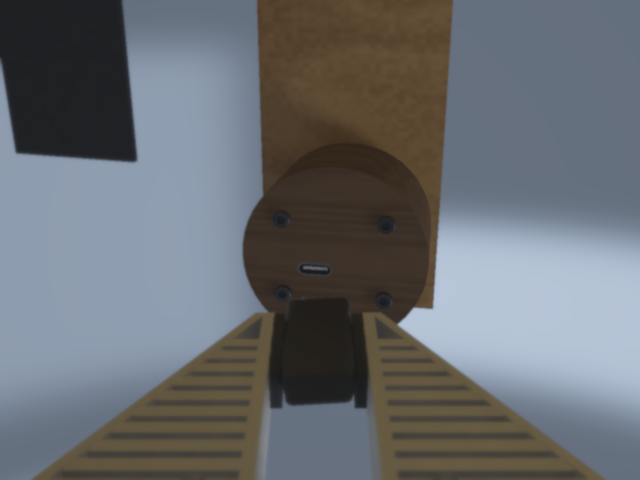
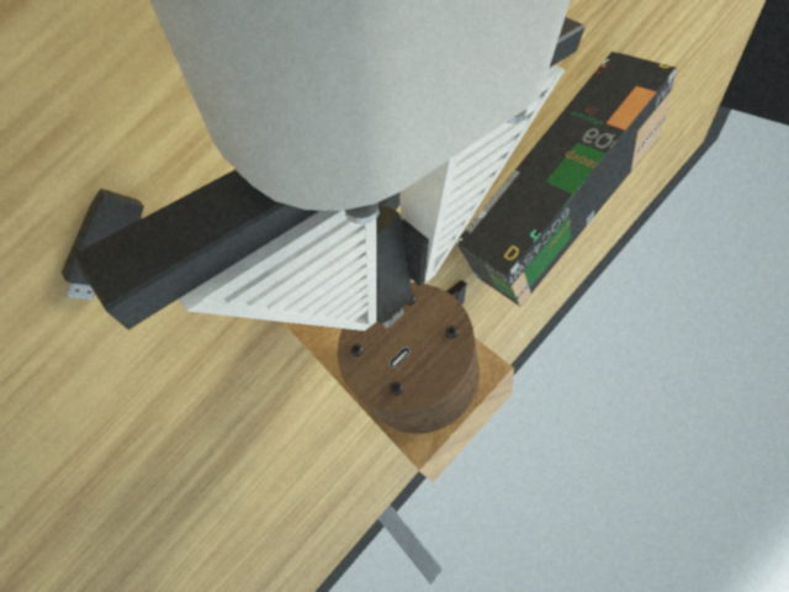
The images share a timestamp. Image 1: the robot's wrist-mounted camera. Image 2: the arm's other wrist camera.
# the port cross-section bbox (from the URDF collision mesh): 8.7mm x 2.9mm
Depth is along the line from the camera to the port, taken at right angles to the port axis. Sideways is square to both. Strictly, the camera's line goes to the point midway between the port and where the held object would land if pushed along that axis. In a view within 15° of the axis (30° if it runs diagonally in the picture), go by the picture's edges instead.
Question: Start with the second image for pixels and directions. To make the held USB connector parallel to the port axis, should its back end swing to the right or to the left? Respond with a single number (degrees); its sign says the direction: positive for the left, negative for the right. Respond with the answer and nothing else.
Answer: 9
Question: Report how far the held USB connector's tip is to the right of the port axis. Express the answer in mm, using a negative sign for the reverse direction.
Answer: 4.2
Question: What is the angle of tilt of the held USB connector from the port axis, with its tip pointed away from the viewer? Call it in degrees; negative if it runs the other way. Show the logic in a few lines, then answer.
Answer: If it were straight, the held USB connector would be seen about 31° from end-on
It's seen about 36° from end-on
Its back end leans 36 - 31 = 5° away from the viewer, so its tip points toward the viewer
Final answer: -5
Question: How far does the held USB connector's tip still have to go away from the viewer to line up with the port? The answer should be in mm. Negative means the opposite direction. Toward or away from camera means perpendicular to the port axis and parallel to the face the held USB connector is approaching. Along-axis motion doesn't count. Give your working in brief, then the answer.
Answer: The second image: tip at x=393, y=319, port at x=399, y=357
The first image: tip at x=318, y=299, port at x=314, y=269
Let g be the gap along the axis, d the offset away from the second image's camera, and s the offset to the right in the second image
s ≈ 4.2 mm
In the second image it looks 11.4 mm out along the axis: 0.43 g + 0.9 d - 0.03 s = 11.4
In the first image it looks 6.1 mm out along the axis: 0.42 g - 0.91 d - 0.09 s = 6.1
Solving: g = 21.2 mm, d = 2.7 mm
Final answer: -2.7
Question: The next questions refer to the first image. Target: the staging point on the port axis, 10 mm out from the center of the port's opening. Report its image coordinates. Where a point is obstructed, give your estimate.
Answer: x=307, y=283
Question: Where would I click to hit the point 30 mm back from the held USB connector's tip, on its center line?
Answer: x=318, y=361
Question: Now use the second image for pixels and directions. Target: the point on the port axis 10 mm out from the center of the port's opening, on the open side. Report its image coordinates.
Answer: x=393, y=346
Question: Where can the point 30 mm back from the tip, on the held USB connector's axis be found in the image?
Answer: x=380, y=252
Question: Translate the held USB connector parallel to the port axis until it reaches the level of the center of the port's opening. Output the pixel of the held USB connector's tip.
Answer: x=406, y=345
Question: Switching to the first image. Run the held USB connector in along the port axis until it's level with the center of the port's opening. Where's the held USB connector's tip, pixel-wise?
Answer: x=332, y=266
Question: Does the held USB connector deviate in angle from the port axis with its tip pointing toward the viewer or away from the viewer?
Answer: away
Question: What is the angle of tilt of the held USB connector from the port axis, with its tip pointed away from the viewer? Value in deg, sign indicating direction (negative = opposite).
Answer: 5
